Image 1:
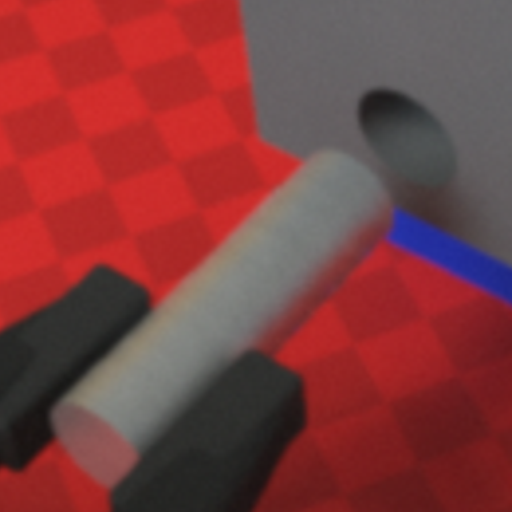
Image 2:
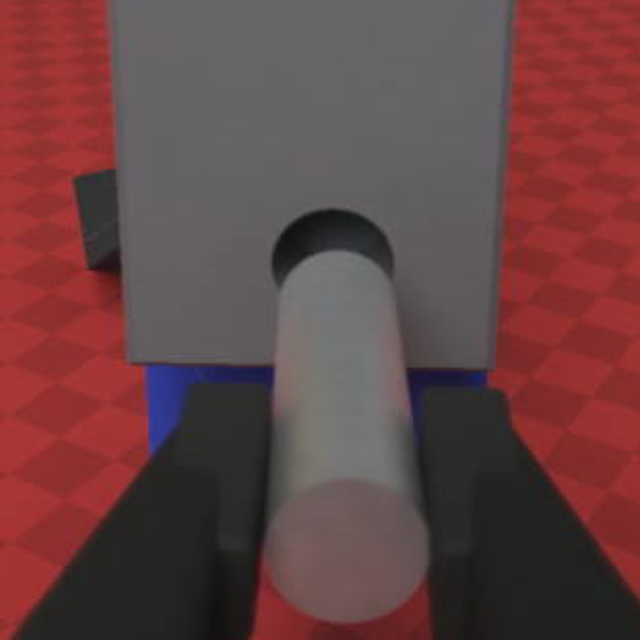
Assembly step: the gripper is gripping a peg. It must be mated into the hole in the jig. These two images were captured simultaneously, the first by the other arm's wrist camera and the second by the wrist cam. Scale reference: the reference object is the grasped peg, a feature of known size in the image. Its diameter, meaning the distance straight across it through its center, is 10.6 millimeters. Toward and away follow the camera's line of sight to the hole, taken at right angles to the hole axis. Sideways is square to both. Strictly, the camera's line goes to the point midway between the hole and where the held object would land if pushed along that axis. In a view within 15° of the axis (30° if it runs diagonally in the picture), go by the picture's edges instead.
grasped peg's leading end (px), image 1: [348, 196]
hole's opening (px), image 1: [406, 138]
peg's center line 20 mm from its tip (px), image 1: [223, 324]
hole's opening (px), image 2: [332, 264]
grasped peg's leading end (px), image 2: [337, 304]
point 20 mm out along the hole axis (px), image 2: [328, 376]
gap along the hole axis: 10.5 mm
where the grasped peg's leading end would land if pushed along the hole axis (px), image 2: [338, 251]
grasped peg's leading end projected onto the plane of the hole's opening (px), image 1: [410, 130]
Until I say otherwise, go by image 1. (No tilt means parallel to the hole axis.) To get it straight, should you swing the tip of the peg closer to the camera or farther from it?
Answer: closer
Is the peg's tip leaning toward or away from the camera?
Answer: It's leaning away from the camera.
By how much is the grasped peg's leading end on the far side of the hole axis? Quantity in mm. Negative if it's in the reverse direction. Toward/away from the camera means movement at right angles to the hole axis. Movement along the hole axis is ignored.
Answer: -1.5
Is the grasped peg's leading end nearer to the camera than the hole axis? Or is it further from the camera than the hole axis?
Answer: nearer
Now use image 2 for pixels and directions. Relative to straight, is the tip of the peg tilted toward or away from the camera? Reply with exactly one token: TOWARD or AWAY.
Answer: AWAY
